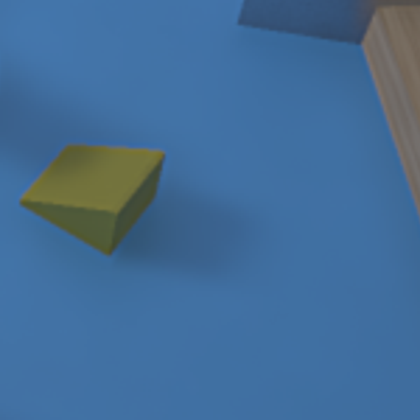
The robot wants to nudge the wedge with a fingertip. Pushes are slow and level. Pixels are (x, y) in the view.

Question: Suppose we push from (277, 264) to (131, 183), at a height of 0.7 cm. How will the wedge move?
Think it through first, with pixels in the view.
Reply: In the view, it goes mostly left.
The center of mass is at (101, 192). Projected to the push's height, it's at (100, 196).
The push's line passes above the center of mass.
Pushing left, above the center of mass, turns it counterclockwise.
Answer: It slides, and turns counterclockwise by about 35° (seen from above).
